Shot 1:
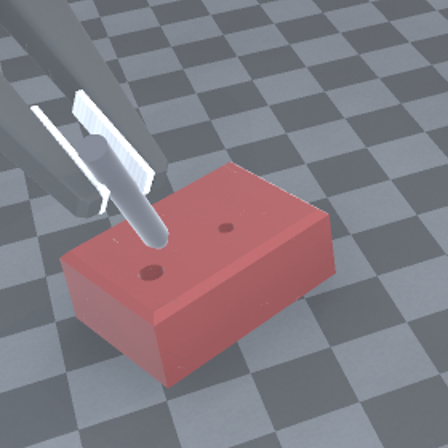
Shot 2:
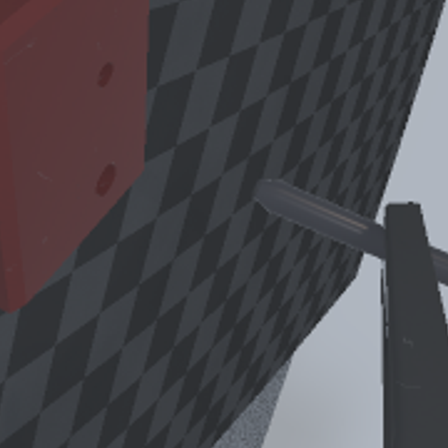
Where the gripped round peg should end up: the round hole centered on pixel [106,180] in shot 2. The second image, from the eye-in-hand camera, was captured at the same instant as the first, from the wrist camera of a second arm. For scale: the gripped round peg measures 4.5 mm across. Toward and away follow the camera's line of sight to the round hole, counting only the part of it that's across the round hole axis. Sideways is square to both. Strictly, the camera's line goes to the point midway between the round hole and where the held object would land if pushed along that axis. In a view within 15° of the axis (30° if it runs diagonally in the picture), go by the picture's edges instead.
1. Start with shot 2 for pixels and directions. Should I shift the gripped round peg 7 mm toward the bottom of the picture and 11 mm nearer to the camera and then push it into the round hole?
No. Swing the gripped round peg's back end 29° nearer to the camera, pivoting on its tip. Then make that move, and push it straight in.

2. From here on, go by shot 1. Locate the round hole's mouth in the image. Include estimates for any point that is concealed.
(151, 272)

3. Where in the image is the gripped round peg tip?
(160, 241)

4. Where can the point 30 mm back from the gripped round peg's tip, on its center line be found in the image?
(101, 161)

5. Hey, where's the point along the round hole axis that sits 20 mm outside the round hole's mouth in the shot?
(131, 185)

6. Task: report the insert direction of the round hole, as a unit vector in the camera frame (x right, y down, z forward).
[0.05, 0.85, 0.52]

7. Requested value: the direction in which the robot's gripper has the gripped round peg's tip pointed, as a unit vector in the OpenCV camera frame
[0.08, 0.49, 0.87]

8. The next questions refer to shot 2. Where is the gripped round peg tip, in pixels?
(256, 187)

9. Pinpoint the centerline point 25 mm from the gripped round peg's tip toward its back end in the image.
(415, 256)

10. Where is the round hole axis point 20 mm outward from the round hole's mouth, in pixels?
(244, 242)

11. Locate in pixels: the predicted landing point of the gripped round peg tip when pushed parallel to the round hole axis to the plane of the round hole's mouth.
(155, 144)

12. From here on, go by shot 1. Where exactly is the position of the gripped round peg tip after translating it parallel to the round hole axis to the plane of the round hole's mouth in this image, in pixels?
(175, 311)

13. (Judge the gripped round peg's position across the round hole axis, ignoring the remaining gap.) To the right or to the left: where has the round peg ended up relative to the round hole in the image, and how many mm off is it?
To the right, 3 mm

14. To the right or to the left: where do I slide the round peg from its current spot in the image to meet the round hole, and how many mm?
To the left, 3 mm
